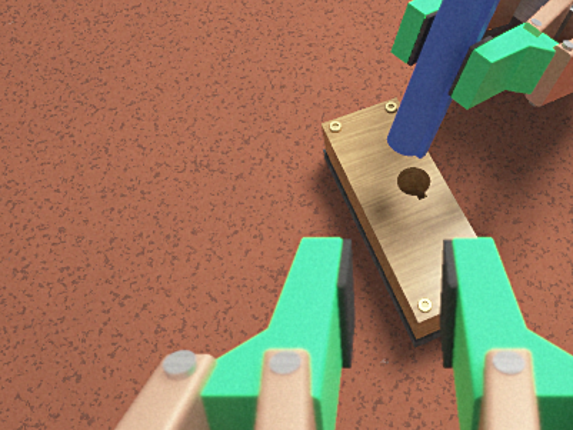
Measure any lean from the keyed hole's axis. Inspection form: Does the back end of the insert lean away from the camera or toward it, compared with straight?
The back end leans 14° away from the camera.
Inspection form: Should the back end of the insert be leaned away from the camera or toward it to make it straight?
The back end should be leaned 14° toward the camera.
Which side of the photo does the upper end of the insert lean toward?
The right.
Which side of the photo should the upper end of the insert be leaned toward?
The left.
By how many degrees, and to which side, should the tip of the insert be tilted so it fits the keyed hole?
17° to the right
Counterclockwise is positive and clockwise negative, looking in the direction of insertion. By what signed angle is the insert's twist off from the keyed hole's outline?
+26°
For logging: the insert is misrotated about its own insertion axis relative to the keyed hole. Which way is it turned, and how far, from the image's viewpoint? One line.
counterclockwise 26 degrees
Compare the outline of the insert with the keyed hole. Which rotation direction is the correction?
Clockwise
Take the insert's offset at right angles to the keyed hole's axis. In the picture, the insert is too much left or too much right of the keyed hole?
Too much left
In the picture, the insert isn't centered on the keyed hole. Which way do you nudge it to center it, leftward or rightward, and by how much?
Rightward, 5.0 mm
